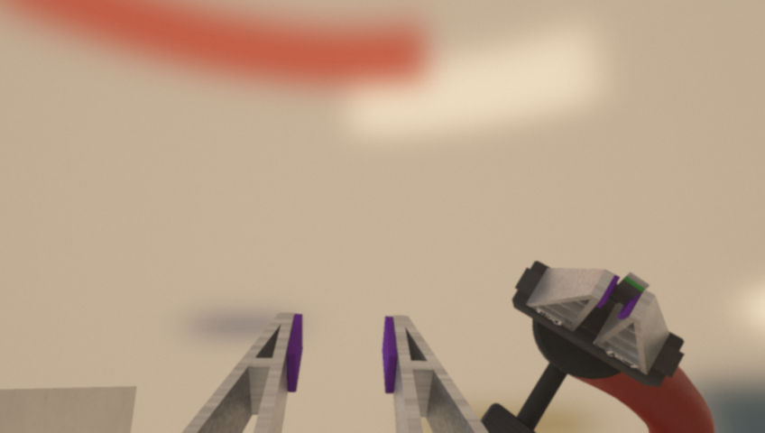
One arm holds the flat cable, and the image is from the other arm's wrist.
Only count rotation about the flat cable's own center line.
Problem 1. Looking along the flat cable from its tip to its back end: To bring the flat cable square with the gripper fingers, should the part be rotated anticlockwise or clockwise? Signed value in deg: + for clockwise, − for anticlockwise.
-8.6
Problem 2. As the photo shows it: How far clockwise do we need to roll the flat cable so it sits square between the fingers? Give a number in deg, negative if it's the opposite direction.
-8.6
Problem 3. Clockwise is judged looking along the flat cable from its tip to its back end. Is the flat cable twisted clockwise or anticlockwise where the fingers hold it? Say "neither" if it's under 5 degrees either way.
clockwise
